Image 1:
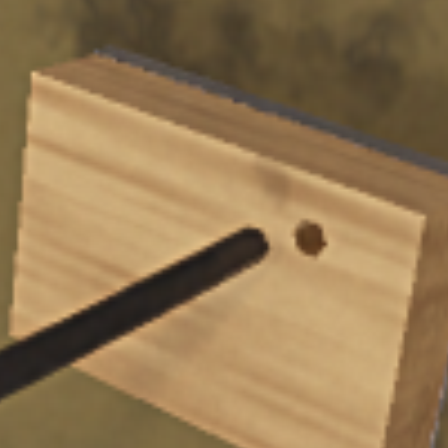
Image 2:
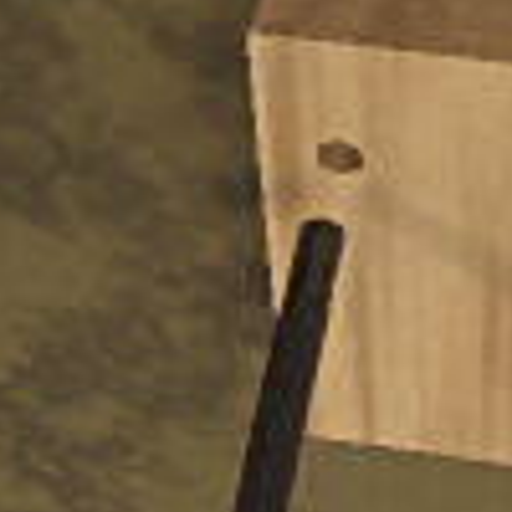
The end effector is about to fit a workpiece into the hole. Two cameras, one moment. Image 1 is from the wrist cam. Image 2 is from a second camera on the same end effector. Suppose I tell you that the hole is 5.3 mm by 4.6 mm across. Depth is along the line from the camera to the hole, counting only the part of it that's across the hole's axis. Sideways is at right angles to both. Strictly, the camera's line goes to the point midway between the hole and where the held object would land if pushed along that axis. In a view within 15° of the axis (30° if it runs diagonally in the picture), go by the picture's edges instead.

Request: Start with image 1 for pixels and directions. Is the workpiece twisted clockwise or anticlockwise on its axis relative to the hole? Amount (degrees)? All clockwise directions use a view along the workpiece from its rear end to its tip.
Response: Hard to tell from this view: somewhere between 7 degrees clockwise and 21 degrees anticlockwise. A closer look or another angle would help.
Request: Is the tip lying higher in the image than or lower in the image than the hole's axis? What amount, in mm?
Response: higher, 2.2 mm
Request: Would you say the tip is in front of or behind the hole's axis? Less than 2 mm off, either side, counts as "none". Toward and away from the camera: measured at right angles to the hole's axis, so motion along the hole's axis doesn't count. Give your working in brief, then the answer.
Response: Image 1: tip at (256, 243), hole at (309, 238)
Image 2: tip at (323, 230), hole at (339, 157)
Let g be the gap along the axis, d the offset away from image 1's camera, and s the offset downward in image 1
s ≈ -2.2 mm
In image 1 it looks 6.3 mm out along the axis: 0.61 g + 0.79 d + 0.01 s = 6.3
In image 2 it looks 0.8 mm across the axis (right is positive): 0.8 d + 0.6 s = 0.8
Solving: g = 6.9 mm, d = 2.6 mm
=> behind
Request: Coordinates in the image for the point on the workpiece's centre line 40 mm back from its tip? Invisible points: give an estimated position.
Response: (39, 355)
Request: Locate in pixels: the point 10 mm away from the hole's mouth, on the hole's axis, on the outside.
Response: (264, 259)
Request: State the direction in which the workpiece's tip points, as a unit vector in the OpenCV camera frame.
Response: [0.69, -0.24, 0.68]
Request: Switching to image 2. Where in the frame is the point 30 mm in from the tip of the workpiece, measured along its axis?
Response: (267, 477)
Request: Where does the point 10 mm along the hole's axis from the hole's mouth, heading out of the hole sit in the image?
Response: (315, 230)
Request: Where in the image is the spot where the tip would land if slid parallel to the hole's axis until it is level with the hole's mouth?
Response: (340, 180)
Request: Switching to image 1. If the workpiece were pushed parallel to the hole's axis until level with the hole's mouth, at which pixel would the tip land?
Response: (287, 229)
